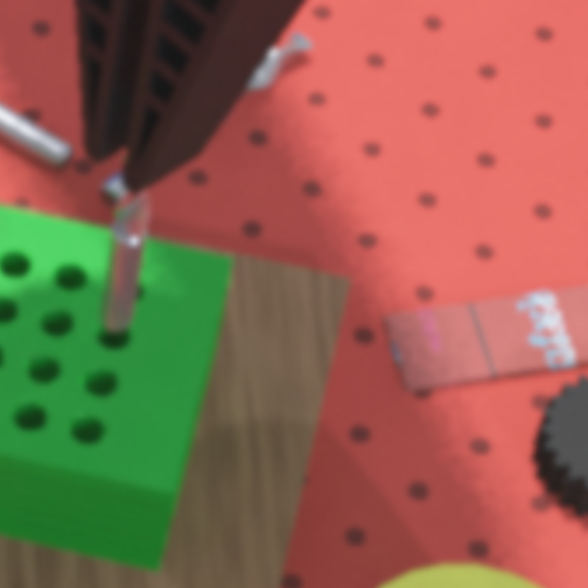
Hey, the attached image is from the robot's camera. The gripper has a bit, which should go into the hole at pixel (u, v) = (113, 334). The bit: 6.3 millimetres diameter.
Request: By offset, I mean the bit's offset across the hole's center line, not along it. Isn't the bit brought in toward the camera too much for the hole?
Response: Yes
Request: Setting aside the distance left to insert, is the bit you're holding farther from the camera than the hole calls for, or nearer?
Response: Nearer
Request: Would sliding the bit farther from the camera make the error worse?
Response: No
